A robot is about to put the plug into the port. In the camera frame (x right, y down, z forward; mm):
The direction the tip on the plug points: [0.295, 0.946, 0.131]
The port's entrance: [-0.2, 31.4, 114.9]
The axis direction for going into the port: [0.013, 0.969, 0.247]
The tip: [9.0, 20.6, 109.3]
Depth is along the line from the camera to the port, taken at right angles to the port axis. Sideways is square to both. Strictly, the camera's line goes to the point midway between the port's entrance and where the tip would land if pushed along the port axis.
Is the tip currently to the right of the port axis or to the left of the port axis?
Right
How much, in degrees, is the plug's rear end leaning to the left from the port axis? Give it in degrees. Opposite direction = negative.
17
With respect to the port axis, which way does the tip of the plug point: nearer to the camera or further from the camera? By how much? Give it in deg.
6° nearer
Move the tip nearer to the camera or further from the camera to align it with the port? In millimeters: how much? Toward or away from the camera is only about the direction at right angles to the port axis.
2.4 mm further
